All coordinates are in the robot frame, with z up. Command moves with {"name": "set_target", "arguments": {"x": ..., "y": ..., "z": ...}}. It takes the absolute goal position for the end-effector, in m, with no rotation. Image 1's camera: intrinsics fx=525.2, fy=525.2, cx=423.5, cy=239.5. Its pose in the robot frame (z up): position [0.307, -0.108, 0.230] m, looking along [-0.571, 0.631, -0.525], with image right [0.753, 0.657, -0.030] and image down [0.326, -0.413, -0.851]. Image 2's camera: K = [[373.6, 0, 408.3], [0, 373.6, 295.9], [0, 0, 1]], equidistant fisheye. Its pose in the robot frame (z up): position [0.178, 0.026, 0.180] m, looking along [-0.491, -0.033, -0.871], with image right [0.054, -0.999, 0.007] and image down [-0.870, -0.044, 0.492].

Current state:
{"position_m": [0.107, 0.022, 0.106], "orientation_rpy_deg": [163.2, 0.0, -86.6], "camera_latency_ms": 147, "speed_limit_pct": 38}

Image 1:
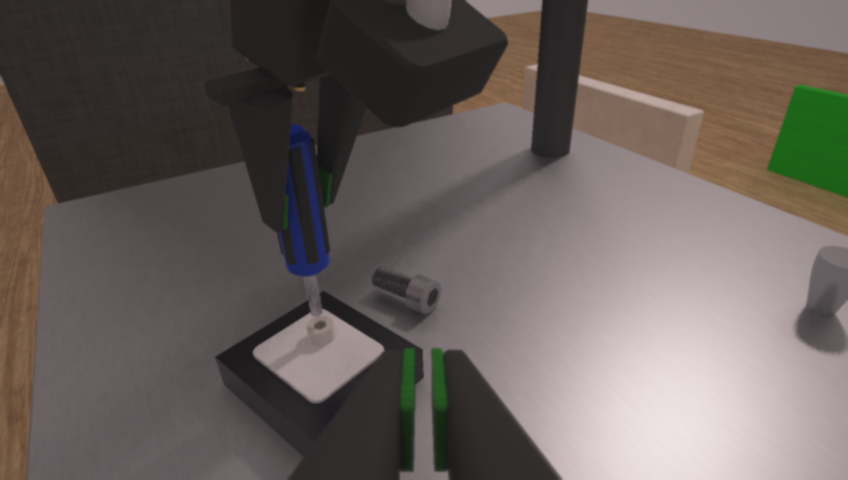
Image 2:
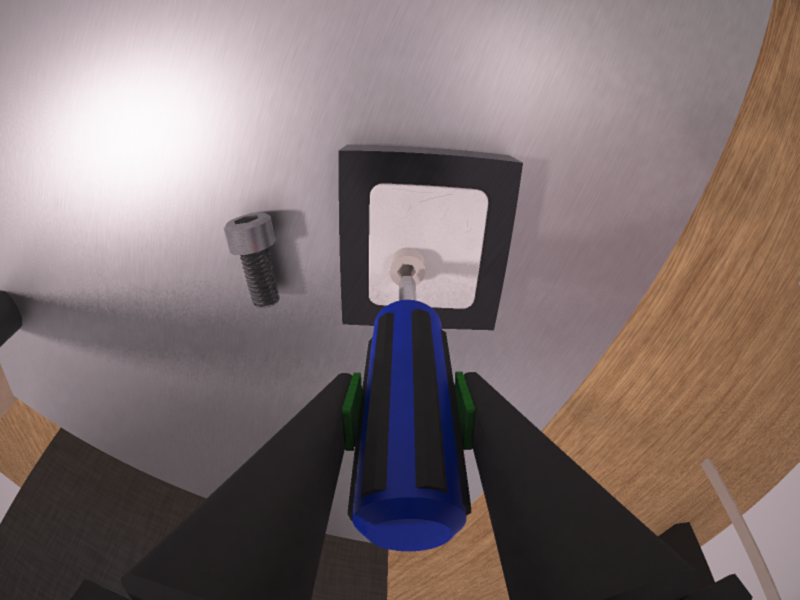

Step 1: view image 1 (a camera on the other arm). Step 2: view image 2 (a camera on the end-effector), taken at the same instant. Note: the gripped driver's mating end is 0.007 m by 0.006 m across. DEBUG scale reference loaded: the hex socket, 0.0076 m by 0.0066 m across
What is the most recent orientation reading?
[163.2, 0.0, -86.6]
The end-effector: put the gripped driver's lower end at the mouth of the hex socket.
{"name": "set_target", "arguments": {"x": 0.108, "y": 0.022, "z": 0.098}}
